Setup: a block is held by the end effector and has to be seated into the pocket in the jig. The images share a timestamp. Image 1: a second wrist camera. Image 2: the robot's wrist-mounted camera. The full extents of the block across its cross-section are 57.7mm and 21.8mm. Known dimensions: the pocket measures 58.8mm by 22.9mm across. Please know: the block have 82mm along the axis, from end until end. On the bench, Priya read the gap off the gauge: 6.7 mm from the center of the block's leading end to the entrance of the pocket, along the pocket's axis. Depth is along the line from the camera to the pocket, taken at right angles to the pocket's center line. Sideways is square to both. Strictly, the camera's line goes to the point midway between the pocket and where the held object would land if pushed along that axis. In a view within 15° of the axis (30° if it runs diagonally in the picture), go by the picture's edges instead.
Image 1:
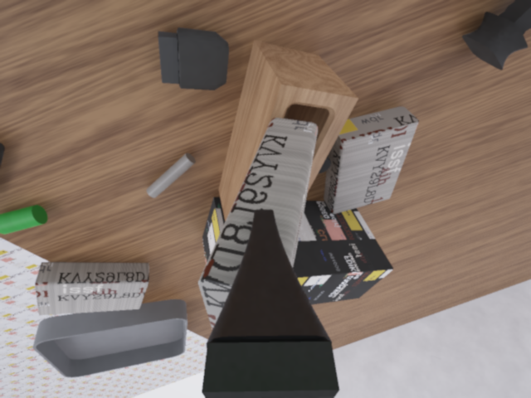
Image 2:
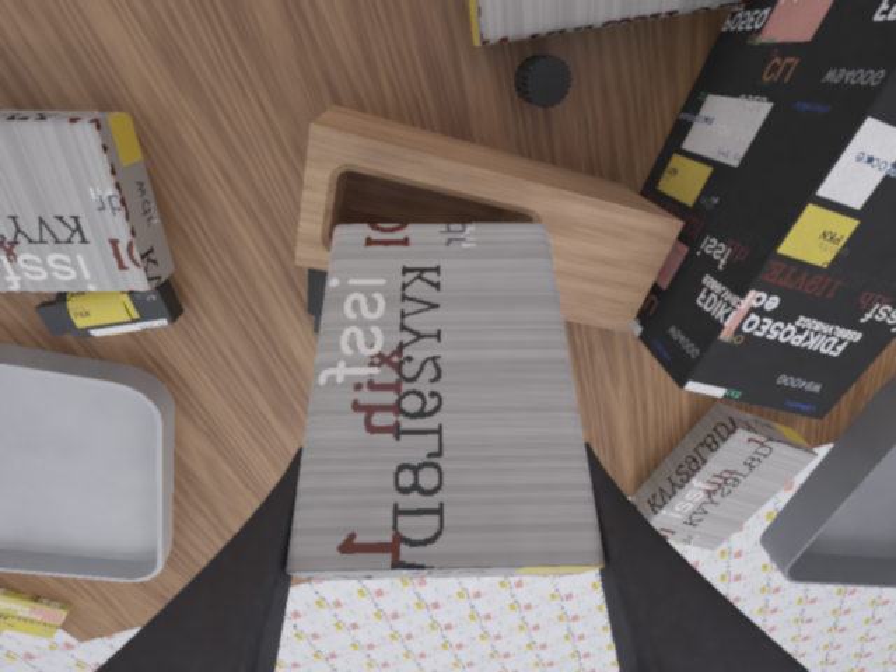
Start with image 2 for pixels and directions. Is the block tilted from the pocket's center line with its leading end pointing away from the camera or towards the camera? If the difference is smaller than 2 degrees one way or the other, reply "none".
Towards
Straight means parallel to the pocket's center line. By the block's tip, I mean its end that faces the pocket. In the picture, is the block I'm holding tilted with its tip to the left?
No
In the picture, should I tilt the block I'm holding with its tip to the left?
Yes
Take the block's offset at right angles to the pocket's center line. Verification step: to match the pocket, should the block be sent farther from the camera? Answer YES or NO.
NO
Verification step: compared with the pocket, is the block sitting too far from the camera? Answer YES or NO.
YES
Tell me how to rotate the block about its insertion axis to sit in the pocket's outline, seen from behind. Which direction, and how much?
Clockwise, 16 degrees
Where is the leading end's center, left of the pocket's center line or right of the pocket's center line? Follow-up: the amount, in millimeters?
1 mm right
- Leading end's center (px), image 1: x=289, y=170
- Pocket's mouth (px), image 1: x=290, y=158
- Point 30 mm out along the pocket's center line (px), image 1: x=311, y=200
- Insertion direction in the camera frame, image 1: [-0.25, -0.73, 0.64]
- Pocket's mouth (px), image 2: x=433, y=233
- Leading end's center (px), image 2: x=441, y=250
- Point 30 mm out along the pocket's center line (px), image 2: x=440, y=274
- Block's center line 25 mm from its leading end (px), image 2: x=442, y=325
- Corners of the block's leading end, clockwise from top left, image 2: x=331, y=223, x=549, y=222, x=535, y=273, x=345, y=275
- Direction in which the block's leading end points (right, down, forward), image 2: [-0.02, -0.86, 0.51]
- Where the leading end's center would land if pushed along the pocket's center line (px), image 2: x=439, y=242
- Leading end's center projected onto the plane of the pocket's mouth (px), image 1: x=285, y=162
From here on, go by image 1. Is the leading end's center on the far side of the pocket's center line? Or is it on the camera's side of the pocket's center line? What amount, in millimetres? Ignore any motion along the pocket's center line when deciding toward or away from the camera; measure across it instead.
0 mm
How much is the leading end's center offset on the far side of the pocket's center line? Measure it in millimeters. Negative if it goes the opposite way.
0
